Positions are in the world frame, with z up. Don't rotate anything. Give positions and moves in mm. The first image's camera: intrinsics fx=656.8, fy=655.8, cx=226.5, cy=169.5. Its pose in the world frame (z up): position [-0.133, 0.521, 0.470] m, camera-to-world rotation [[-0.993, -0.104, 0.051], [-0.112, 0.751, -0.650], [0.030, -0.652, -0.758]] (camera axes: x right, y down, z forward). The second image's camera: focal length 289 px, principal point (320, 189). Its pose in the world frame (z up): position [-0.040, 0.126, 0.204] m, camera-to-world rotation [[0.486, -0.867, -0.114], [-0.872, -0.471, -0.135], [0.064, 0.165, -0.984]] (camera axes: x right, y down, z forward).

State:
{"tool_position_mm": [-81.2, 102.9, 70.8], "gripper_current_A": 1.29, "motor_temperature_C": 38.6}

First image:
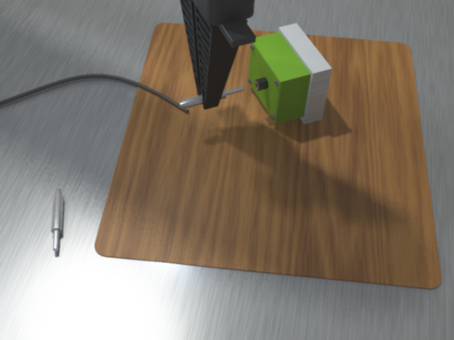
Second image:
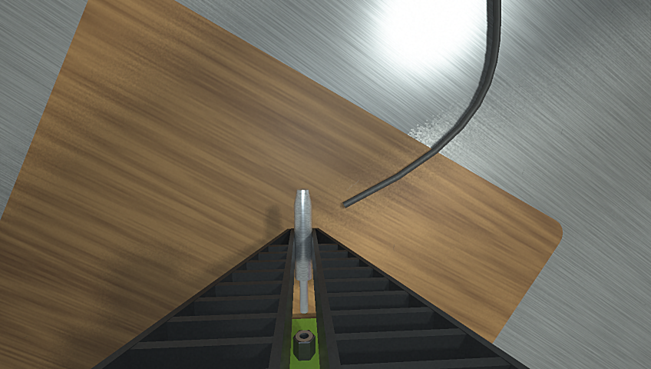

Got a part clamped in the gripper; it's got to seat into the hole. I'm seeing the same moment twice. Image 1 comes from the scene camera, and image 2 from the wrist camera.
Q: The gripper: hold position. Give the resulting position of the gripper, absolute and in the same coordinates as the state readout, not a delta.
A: [-81.2, 102.9, 70.8]
